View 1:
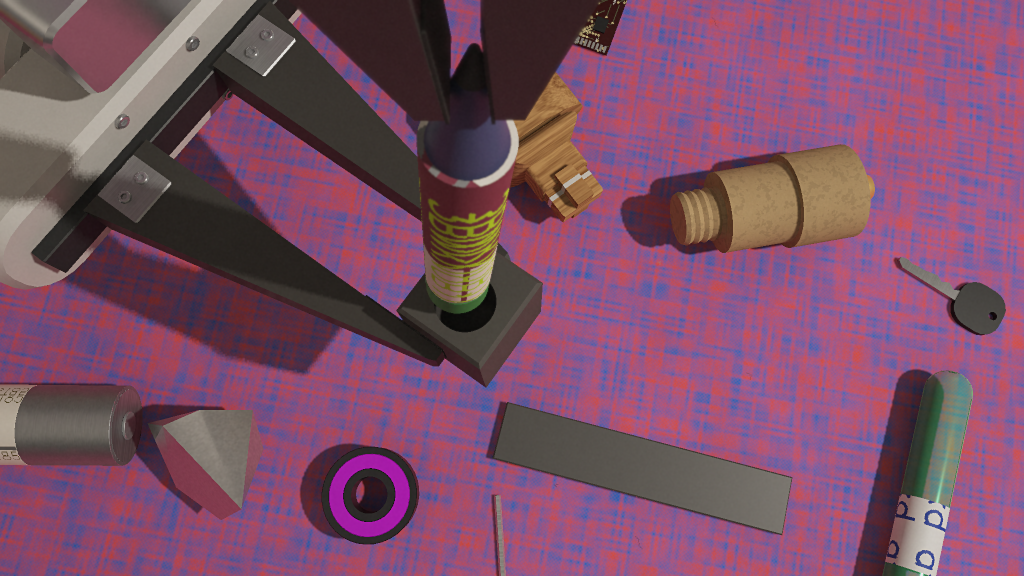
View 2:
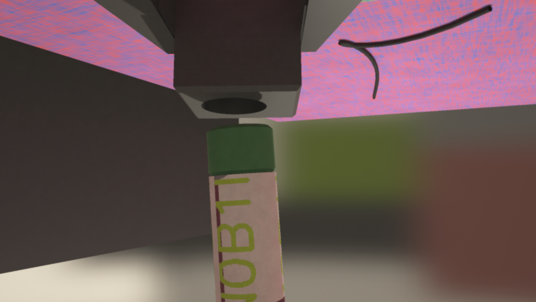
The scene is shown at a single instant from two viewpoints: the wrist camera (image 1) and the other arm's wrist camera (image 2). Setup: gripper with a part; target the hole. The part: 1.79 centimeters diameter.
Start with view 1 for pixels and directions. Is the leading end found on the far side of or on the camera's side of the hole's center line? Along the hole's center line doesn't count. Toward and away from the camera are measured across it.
far side
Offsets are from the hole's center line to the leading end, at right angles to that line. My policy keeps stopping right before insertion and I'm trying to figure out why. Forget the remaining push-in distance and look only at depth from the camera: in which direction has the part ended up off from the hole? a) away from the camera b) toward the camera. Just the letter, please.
a
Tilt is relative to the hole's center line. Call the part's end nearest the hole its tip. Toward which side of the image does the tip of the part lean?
Left
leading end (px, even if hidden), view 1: (457, 283)
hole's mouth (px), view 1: (465, 301)
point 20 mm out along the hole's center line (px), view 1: (459, 283)
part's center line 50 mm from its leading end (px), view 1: (461, 226)
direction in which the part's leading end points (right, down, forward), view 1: [-0.08, 0.27, 0.96]
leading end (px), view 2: (239, 127)
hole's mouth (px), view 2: (234, 106)
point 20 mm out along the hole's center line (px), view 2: (233, 177)
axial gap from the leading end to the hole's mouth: 6.8 mm
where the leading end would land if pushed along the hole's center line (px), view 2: (239, 103)
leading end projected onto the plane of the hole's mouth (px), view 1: (459, 289)
